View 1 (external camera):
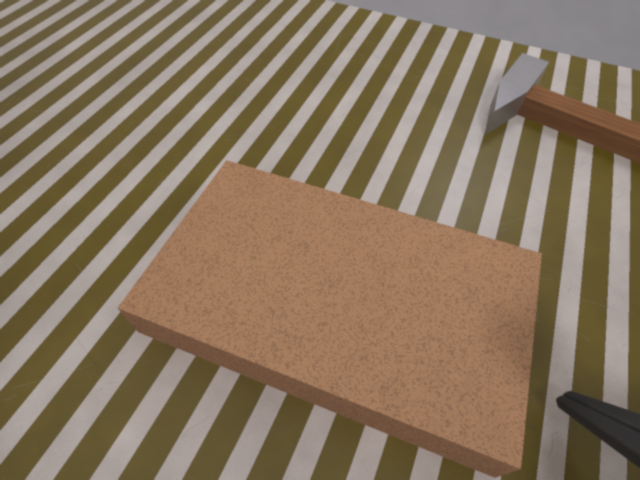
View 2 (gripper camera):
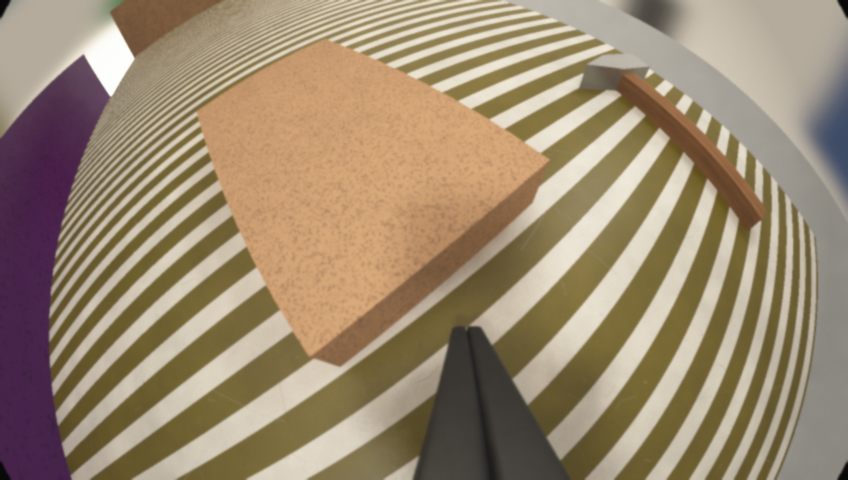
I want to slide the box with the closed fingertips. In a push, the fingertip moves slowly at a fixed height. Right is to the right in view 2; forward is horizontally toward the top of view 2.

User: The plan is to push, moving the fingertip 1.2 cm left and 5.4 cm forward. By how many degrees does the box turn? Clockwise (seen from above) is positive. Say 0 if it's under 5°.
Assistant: -7
